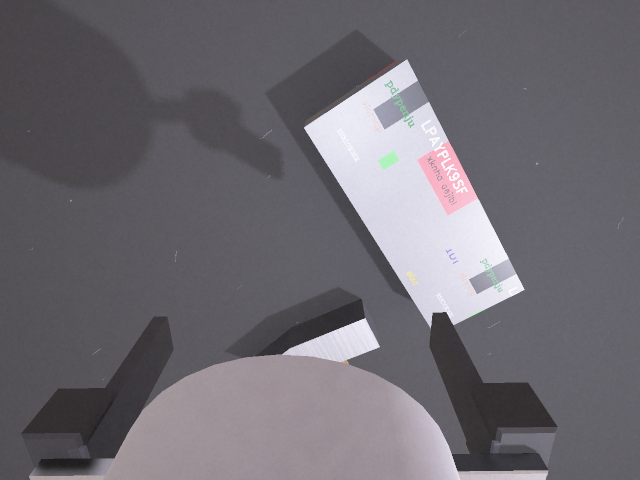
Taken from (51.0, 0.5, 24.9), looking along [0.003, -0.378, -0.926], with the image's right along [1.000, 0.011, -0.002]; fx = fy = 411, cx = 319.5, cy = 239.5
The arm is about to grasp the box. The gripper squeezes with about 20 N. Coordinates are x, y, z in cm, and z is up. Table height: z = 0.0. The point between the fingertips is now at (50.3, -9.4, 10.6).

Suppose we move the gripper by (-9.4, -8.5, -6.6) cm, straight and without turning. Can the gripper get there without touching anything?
Yes

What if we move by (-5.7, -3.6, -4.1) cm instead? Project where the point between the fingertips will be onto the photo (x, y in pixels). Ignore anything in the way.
(197, 340)

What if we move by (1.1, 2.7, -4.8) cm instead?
(326, 228)

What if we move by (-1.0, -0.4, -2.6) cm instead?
(281, 305)
